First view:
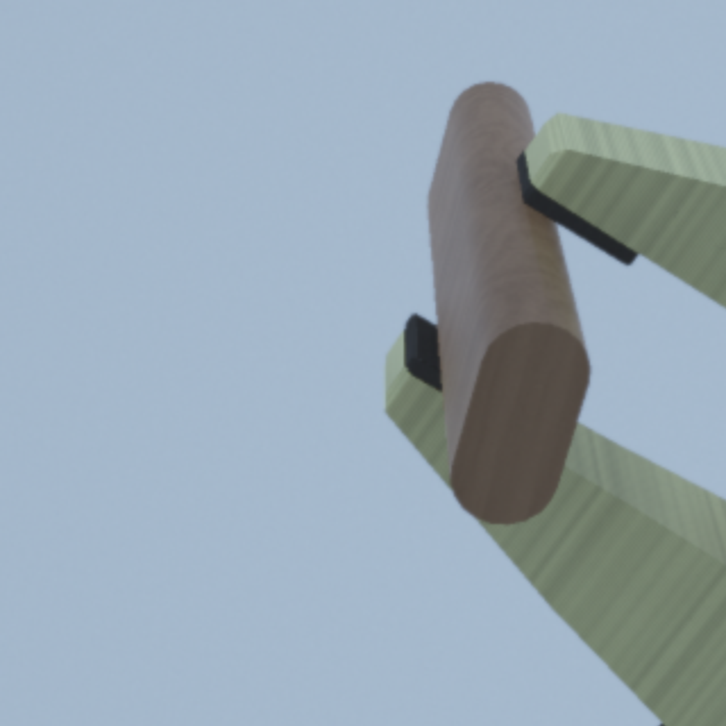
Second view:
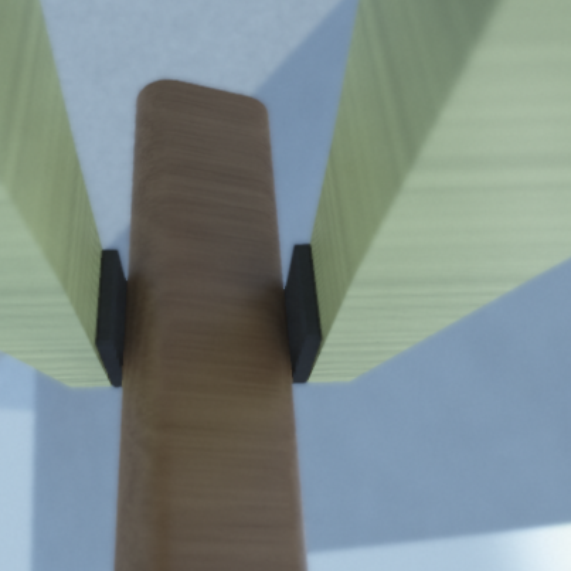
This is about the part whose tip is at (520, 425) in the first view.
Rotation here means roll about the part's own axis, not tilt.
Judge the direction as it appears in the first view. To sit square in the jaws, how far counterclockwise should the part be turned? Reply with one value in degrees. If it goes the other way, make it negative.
-18
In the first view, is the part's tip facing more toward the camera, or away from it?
toward
